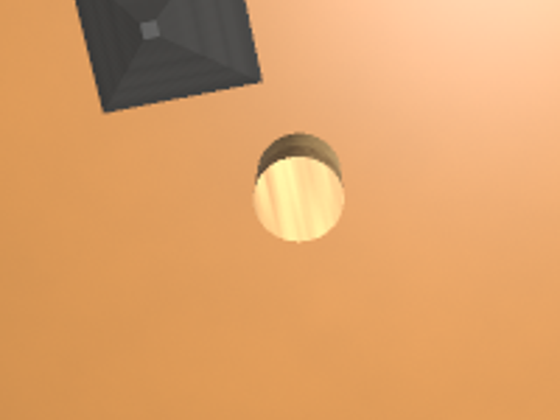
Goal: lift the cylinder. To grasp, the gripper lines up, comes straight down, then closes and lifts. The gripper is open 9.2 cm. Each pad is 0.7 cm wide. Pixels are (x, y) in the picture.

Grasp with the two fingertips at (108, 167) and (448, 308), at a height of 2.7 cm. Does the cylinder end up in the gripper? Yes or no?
No
